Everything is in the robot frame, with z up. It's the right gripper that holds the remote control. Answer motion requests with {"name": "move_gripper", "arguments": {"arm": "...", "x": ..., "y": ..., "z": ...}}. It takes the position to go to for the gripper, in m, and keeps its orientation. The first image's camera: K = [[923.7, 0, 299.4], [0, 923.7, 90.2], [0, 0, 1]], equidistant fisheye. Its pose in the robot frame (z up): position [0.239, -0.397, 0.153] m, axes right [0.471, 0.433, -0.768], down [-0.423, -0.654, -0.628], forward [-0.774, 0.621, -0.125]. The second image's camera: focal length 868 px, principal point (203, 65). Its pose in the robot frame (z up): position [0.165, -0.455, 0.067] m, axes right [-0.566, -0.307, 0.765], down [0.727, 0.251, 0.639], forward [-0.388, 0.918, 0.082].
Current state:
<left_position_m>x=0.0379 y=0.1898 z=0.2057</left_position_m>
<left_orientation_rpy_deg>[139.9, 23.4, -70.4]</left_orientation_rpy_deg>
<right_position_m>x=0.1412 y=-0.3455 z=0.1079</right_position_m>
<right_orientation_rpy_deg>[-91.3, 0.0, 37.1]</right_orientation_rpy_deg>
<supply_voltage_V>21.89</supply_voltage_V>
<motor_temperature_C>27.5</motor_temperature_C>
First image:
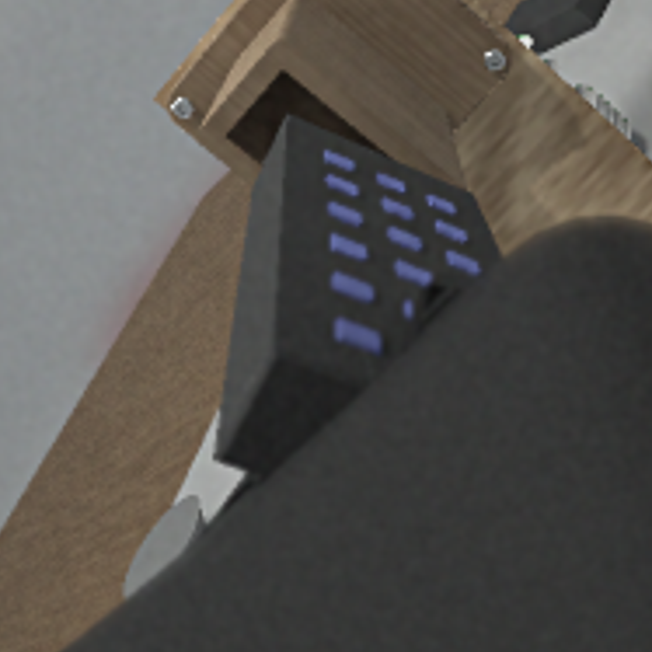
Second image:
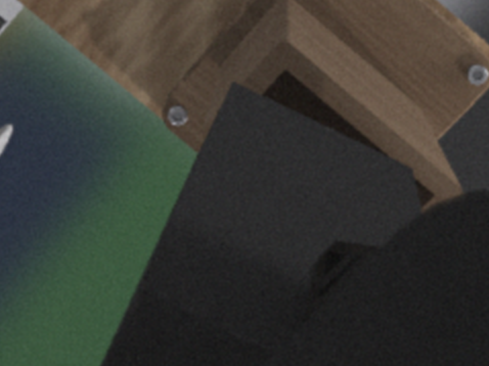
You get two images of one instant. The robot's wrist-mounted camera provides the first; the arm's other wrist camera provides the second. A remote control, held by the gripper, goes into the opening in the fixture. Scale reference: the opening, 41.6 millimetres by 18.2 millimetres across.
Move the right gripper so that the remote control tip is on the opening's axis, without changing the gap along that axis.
{"name": "move_gripper", "arguments": {"arm": "right", "x": 0.1399, "y": -0.3465, "z": 0.1141}}
